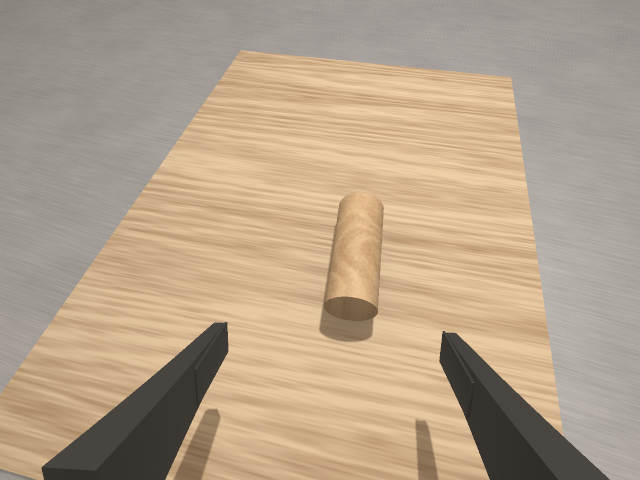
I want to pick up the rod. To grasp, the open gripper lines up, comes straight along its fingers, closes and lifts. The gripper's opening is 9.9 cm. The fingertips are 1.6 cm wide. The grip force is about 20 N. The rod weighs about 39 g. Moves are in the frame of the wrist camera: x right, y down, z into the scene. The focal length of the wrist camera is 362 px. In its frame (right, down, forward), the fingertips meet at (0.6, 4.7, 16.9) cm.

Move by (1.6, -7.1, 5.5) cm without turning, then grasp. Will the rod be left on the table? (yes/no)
yes

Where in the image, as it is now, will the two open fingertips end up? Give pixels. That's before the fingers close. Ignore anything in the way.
(276, 199) and (437, 204)

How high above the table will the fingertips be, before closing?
4.6 cm
